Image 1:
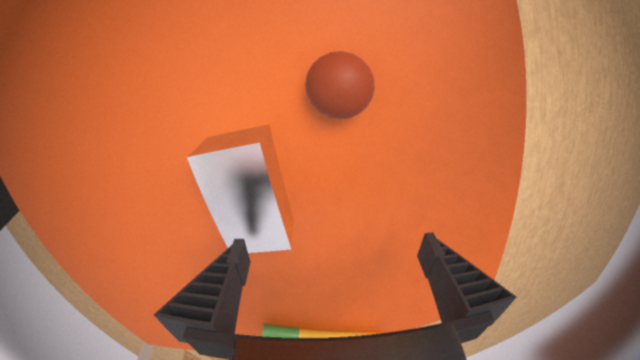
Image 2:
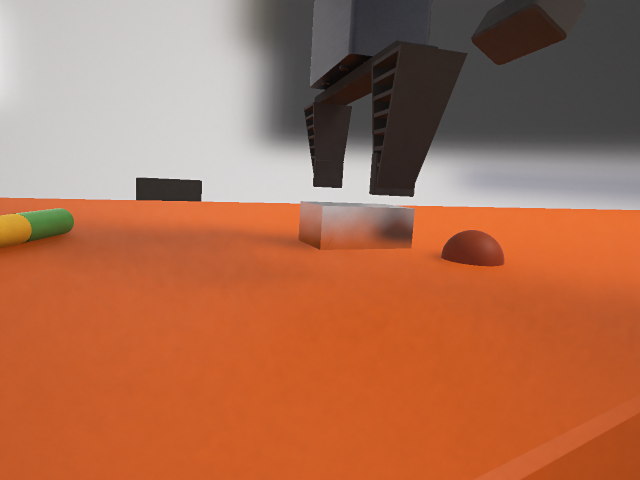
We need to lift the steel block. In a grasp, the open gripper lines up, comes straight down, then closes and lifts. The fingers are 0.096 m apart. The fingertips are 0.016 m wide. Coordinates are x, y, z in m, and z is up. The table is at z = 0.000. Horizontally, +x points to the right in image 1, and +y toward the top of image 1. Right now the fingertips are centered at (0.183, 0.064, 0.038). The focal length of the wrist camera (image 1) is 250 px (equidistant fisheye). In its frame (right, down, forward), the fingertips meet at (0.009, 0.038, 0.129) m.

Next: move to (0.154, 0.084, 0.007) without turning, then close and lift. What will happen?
It's held firmly, and lifts cleanly.

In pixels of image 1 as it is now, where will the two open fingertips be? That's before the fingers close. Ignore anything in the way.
(208, 190) and (364, 187)

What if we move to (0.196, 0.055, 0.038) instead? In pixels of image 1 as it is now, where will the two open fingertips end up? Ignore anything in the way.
(273, 262) and (435, 254)

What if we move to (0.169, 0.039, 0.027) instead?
(236, 263) and (384, 261)

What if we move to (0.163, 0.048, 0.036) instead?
(222, 265) and (381, 264)

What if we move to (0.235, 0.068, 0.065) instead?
(348, 288) and (512, 262)

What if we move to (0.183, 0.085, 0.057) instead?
(231, 248) and (443, 240)

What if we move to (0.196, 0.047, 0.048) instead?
(271, 284) and (435, 274)

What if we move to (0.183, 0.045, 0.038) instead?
(254, 272) and (412, 267)
